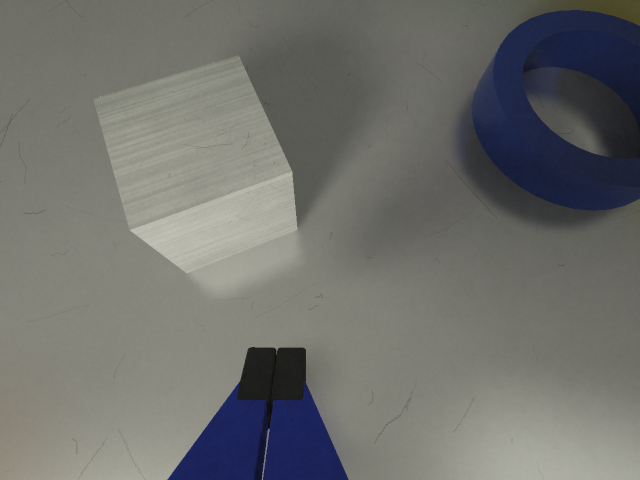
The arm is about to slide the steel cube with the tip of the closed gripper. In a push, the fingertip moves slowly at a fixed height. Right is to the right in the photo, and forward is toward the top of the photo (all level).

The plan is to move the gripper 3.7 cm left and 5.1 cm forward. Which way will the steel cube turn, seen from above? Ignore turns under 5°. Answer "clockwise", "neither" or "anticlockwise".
clockwise

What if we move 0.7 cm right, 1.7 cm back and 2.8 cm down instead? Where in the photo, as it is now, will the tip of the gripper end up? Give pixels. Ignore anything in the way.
(300, 409)

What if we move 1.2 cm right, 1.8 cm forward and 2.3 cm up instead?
(317, 286)

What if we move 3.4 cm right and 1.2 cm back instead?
(389, 404)

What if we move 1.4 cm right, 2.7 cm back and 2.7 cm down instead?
(320, 441)

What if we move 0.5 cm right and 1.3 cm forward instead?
(294, 318)

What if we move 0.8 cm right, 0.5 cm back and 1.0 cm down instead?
(302, 375)

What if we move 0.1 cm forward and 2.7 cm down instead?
(283, 358)

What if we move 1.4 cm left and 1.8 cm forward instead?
(237, 302)
